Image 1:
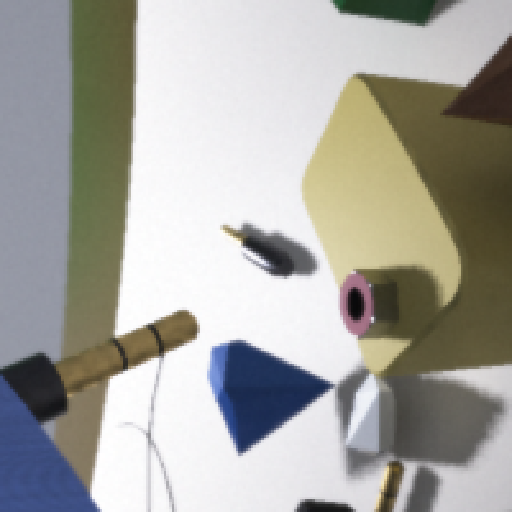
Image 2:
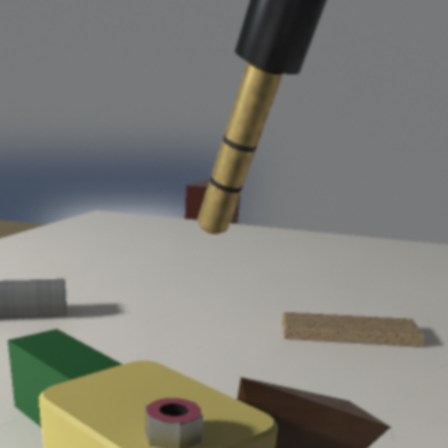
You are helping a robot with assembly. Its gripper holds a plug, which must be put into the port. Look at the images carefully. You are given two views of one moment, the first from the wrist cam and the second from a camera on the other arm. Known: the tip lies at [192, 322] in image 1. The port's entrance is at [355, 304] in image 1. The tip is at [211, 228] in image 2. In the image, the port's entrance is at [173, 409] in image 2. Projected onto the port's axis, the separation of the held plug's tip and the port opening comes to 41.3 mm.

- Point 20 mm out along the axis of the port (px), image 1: [276, 308]
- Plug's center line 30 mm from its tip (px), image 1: [51, 383]
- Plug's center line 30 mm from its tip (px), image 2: [267, 60]
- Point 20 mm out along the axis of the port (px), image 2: [177, 328]
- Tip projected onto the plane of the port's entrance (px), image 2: [199, 412]
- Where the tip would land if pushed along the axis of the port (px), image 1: [371, 313]

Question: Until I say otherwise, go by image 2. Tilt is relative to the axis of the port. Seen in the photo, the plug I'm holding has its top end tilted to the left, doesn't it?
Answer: No

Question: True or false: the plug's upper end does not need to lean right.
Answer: true

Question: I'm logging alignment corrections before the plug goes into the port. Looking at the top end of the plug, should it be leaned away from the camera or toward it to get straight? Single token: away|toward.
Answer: away

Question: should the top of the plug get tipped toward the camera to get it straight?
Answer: no

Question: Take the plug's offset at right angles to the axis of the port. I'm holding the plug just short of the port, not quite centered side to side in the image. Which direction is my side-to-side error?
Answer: Rightward.

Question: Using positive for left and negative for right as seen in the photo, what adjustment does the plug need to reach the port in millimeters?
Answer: +6.0 mm
